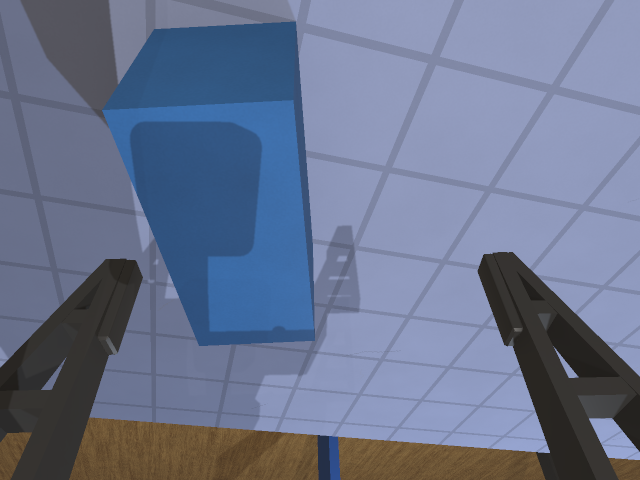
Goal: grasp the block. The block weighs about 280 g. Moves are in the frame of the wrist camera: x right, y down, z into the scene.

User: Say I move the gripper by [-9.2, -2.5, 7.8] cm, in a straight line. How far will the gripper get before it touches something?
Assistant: About 6.7 cm

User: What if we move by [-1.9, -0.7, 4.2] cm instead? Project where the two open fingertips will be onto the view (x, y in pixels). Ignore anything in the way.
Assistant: [132, 236] and [371, 232]
